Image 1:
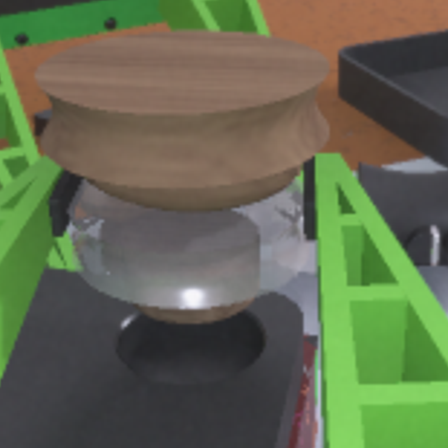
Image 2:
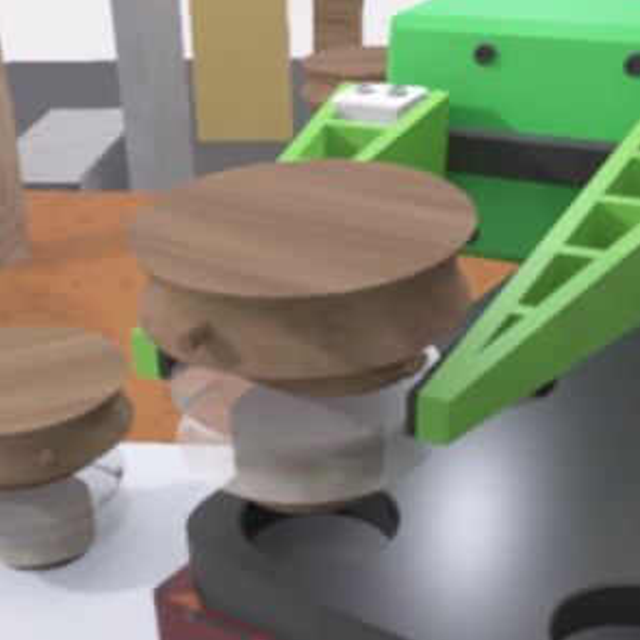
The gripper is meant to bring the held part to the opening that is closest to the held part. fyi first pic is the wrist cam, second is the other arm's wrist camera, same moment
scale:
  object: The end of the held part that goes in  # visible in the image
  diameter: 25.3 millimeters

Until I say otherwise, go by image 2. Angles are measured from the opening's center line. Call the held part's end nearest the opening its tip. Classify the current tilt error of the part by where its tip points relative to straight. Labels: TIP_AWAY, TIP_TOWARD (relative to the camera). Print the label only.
TIP_AWAY

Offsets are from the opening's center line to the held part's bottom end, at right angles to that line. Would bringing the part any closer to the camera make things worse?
Yes

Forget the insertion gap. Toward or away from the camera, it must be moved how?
Away from the camera

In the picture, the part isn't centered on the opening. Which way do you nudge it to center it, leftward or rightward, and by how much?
Rightward, 2 mm

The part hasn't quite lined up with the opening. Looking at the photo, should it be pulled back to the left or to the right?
It should be pulled back to the right.
